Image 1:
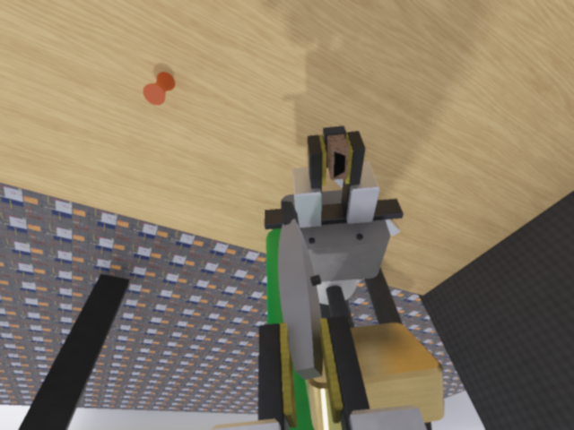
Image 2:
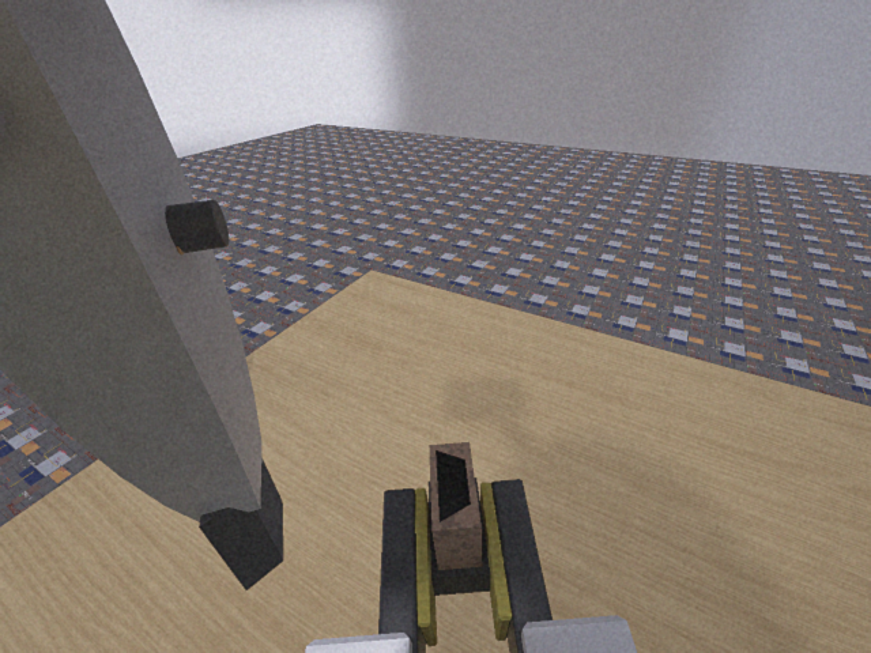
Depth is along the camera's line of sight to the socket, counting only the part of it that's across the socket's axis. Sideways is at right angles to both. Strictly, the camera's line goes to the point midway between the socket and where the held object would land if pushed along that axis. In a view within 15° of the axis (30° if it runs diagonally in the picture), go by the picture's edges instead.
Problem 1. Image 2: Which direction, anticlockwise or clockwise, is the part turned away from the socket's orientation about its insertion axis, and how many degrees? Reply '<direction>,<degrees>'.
anticlockwise,15.2

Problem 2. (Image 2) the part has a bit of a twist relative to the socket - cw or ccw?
ccw

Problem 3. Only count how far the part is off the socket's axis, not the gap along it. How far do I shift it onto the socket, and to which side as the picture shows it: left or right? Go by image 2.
32.7 mm to the right

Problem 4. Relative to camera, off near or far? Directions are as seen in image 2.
Near

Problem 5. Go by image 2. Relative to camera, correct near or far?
Far

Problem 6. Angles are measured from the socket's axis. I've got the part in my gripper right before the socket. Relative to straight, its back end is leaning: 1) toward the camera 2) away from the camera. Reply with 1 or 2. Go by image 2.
1

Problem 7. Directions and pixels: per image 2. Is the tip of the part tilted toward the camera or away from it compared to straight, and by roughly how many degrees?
Away from the camera, 1.9°

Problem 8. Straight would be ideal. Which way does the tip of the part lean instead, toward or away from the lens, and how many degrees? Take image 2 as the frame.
Away from the lens, 1.9°

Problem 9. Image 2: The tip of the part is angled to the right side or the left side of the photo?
It is angled to the left side.
